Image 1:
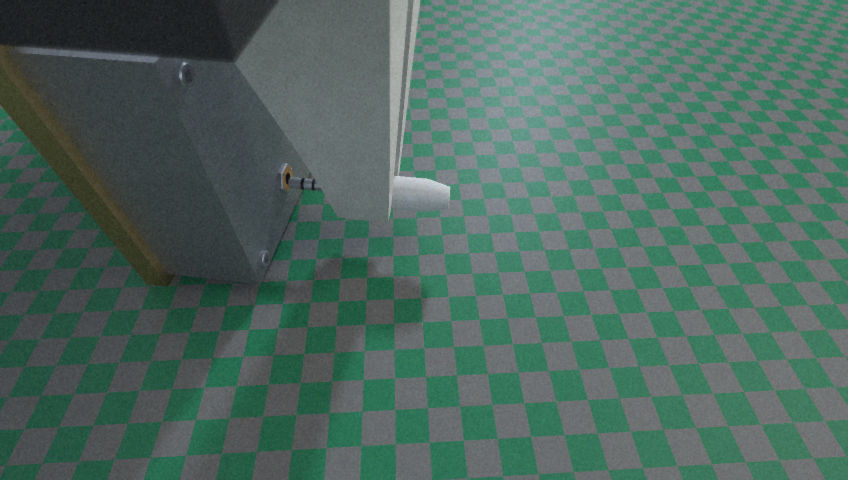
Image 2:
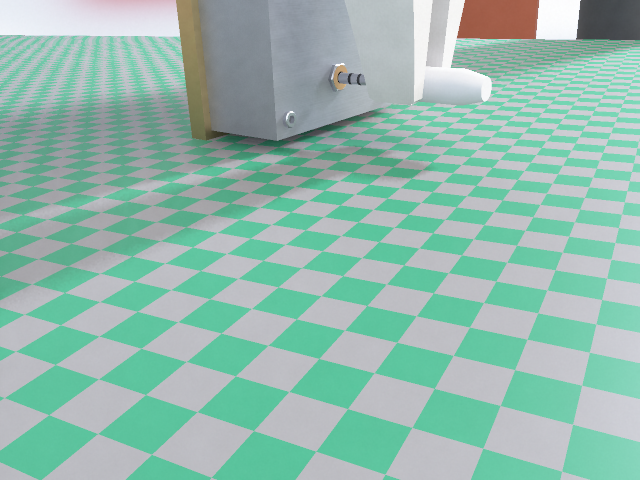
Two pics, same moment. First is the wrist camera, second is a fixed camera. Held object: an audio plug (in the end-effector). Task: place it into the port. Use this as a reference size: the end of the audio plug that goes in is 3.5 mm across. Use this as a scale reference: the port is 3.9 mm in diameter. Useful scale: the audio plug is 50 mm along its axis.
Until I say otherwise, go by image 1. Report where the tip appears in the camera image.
[289, 182]
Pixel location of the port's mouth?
[287, 178]
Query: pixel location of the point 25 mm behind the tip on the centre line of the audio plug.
[367, 189]
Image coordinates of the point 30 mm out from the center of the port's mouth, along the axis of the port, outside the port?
[381, 187]
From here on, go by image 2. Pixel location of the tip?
[340, 77]
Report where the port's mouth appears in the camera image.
[340, 77]
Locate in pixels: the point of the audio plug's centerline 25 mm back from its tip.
[407, 83]
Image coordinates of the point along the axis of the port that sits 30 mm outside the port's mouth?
[421, 83]
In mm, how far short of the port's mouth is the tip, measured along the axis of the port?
1 mm
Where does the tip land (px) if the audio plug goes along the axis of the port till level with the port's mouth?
[337, 77]
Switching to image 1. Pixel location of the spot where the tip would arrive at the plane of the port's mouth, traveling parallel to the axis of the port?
[285, 182]
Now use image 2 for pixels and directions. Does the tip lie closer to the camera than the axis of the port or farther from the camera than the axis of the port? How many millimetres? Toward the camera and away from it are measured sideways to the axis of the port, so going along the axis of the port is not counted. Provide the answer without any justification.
2 mm closer
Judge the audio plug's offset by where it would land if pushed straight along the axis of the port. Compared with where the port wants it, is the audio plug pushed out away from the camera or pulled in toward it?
Pulled in
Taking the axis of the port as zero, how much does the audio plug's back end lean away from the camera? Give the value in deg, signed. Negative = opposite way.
0
